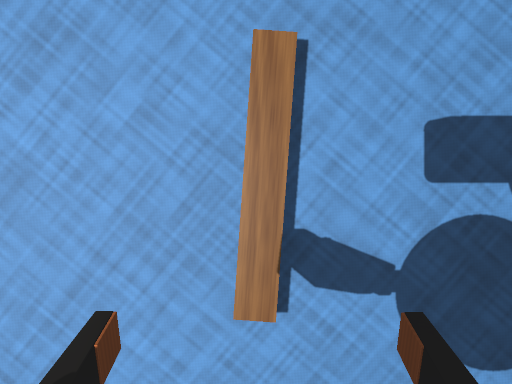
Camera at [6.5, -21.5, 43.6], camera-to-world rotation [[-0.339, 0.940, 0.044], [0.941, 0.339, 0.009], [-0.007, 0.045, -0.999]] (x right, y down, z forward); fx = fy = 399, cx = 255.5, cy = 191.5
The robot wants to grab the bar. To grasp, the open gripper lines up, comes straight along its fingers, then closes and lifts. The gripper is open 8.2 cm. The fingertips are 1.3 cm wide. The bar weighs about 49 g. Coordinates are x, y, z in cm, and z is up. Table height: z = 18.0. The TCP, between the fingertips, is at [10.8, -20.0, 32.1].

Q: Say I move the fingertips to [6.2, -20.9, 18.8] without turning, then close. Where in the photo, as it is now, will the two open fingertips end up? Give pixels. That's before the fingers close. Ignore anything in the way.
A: [203, 173] and [335, 174]

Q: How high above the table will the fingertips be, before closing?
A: 0.8 cm

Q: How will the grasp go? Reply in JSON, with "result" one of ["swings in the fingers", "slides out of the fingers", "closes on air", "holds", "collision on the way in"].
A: {"result": "holds"}

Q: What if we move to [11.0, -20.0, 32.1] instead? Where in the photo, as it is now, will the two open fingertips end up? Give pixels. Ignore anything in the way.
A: [116, 337] and [395, 338]

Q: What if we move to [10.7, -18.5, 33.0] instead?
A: [159, 357] and [461, 358]
